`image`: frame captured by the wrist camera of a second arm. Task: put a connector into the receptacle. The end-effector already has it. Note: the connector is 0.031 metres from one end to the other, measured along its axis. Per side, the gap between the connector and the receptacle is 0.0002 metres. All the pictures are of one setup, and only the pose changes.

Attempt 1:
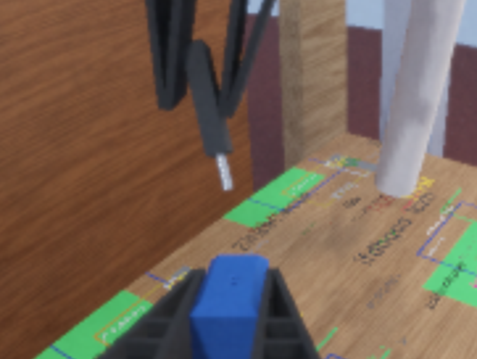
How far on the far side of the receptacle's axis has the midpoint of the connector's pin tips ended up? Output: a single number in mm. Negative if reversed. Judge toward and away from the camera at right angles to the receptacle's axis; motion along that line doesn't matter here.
-1

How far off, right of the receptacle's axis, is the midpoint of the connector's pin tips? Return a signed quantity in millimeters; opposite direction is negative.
0

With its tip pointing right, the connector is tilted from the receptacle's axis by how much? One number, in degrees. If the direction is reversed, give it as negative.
11

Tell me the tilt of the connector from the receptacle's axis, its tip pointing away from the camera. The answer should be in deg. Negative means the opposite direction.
-15
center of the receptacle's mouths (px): [233, 280]
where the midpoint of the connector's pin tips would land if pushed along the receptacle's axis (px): [232, 282]
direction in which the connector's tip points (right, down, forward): [0.22, 0.96, 0.18]

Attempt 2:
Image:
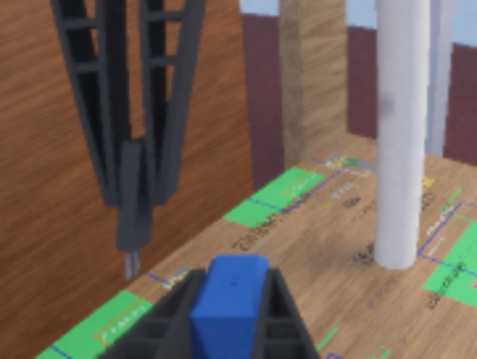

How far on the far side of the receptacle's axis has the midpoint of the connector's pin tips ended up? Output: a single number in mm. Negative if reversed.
7

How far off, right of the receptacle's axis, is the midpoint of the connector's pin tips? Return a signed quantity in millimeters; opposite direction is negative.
-23

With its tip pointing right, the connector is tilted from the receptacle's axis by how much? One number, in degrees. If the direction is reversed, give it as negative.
-9

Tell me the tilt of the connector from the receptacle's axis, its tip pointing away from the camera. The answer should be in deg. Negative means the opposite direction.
2
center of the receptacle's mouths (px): [233, 280]
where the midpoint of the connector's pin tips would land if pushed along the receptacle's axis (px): [131, 277]
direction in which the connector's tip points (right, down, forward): [-0.16, 0.90, 0.41]

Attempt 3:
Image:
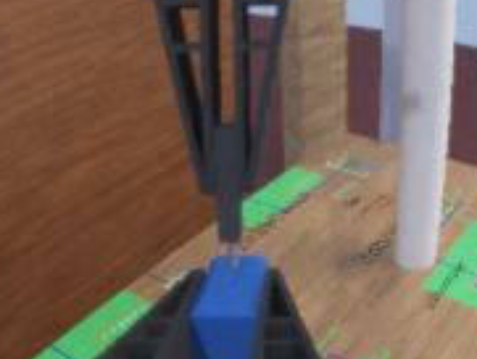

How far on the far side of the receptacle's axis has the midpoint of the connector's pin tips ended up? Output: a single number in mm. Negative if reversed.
0

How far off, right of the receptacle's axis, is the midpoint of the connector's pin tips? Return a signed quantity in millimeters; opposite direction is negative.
0

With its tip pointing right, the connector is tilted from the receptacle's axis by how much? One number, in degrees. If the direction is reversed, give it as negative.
0

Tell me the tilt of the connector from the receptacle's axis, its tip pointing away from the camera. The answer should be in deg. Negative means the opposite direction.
0
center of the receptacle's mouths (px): [233, 280]
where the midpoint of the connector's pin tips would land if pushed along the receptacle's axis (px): [233, 280]
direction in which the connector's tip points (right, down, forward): [0.00, 0.91, 0.41]

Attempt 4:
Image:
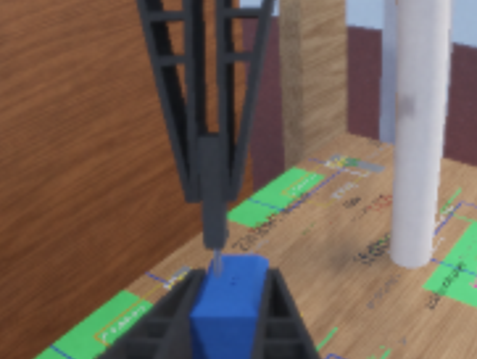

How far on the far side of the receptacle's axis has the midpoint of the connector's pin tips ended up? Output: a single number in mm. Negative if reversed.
4

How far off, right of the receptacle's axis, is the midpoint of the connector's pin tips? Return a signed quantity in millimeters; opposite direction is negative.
-3

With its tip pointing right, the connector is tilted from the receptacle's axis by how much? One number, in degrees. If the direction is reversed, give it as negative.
0

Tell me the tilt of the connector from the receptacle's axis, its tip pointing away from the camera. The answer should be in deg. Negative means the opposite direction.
0
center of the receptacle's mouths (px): [233, 280]
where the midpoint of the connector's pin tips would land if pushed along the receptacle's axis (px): [218, 274]
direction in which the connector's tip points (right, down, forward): [0.00, 0.91, 0.41]
